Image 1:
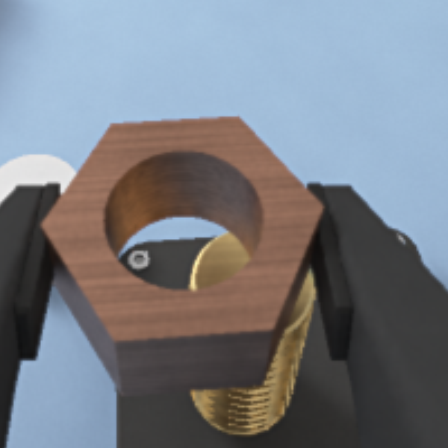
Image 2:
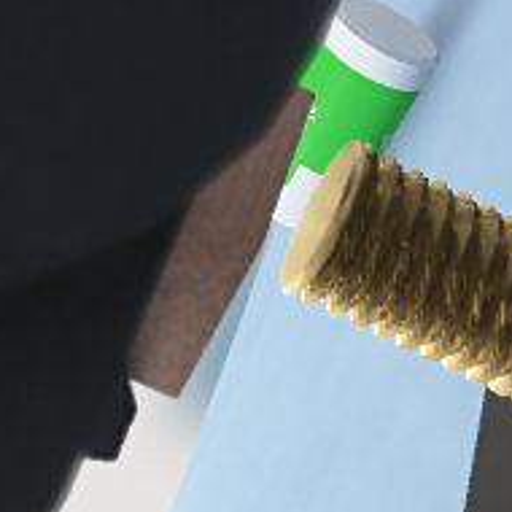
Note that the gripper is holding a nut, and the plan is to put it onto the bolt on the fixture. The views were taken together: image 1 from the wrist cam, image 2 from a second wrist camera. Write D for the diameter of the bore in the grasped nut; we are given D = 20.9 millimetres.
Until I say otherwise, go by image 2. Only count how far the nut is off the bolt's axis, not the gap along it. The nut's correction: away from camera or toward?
Away from the camera.
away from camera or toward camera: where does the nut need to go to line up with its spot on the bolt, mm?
away from camera, 9.2 mm
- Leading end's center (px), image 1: (183, 279)
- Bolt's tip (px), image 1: (252, 280)
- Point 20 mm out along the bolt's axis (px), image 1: (261, 210)
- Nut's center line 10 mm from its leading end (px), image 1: (183, 243)
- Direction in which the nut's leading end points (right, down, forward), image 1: [0.00, 0.71, 0.71]
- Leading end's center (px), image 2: (234, 247)
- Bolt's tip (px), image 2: (316, 215)
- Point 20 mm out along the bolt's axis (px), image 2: (156, 138)
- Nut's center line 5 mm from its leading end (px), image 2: (190, 227)
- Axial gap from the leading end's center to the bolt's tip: 8.0 mm
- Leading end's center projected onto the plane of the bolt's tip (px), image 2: (302, 279)
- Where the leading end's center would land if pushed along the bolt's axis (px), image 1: (183, 304)
